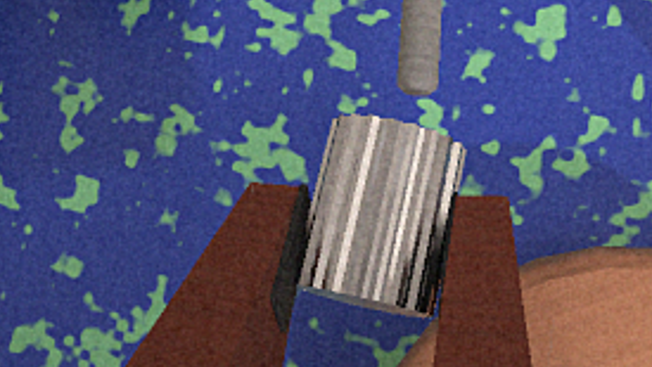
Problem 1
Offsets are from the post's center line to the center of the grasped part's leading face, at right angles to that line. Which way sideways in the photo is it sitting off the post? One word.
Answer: left
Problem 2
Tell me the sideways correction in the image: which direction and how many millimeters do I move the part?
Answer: Right, 2.0 mm
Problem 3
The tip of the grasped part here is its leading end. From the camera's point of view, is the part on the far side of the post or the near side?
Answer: The near side
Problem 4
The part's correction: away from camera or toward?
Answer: Away from the camera.
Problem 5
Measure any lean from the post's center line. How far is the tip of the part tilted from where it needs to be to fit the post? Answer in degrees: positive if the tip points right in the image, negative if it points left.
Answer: +8.8°
